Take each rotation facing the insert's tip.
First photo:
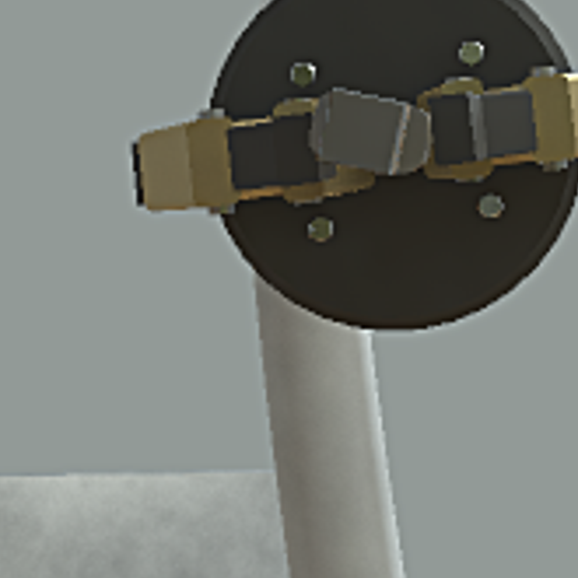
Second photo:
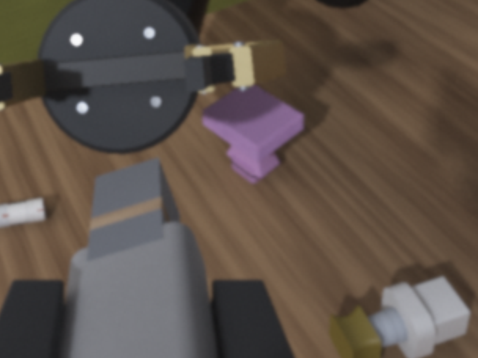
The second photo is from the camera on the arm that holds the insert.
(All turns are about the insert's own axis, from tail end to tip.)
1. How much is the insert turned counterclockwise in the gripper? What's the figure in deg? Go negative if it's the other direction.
-19.1

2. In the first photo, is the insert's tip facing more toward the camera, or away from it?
Toward

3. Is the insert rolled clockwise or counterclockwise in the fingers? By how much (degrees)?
Clockwise, 19.1°
